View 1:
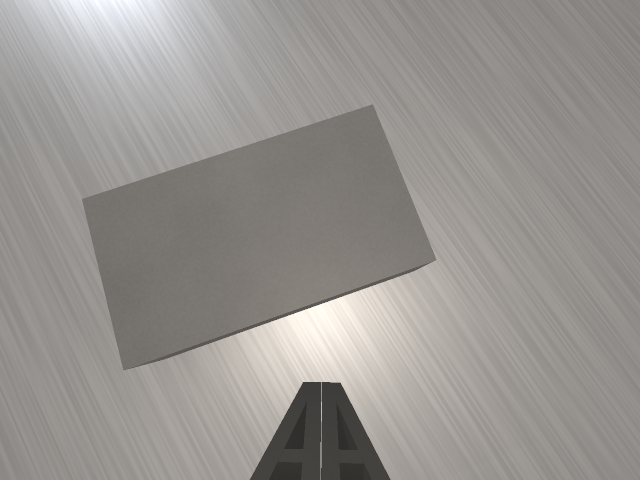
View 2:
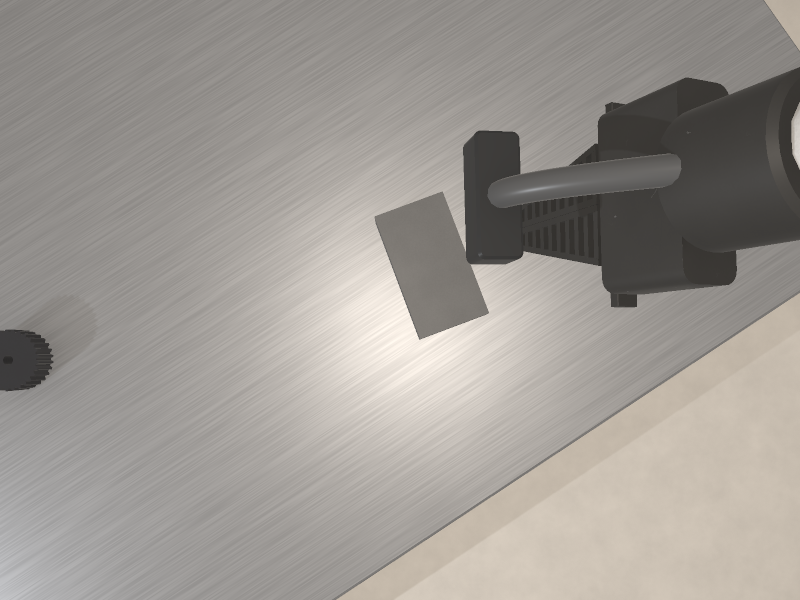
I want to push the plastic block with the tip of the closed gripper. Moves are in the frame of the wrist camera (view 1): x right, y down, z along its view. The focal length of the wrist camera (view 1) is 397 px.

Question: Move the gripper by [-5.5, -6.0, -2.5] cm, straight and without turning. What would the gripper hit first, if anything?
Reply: Nothing

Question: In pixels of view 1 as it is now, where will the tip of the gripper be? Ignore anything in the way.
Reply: [53, 162]

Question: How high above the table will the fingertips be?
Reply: 5.4 cm
